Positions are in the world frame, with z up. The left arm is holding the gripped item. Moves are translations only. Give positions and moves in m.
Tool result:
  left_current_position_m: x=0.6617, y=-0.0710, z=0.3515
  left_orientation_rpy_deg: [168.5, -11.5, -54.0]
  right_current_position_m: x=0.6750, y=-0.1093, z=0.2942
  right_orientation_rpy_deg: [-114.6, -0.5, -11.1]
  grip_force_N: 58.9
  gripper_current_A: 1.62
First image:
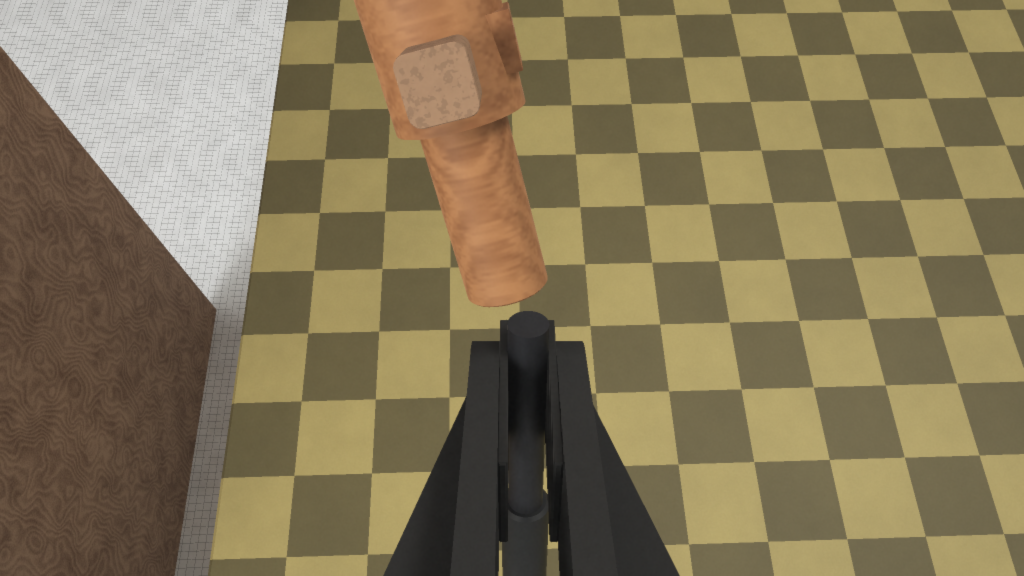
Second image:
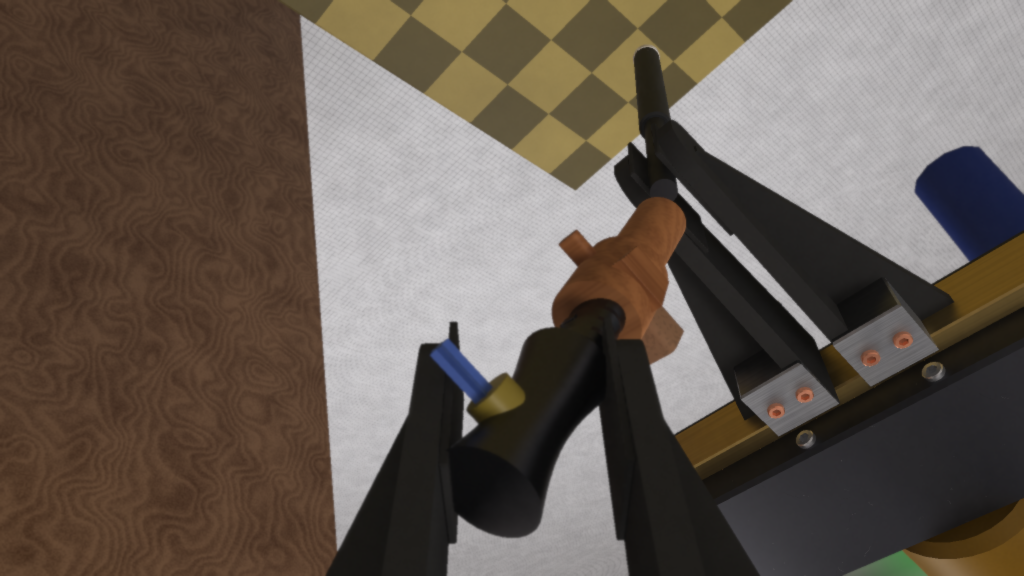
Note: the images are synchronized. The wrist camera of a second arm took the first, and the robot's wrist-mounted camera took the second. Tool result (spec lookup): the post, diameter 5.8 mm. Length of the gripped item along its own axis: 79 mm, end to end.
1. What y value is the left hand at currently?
-0.0710

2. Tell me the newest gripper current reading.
1.62 A
